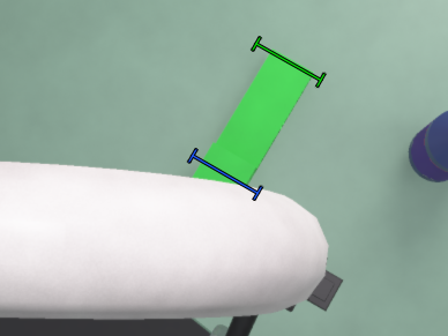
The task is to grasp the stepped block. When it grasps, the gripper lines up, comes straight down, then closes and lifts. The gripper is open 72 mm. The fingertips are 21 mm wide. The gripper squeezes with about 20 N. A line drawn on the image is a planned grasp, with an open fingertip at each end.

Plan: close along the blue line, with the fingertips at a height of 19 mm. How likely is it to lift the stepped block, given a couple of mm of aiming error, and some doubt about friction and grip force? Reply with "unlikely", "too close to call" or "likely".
likely
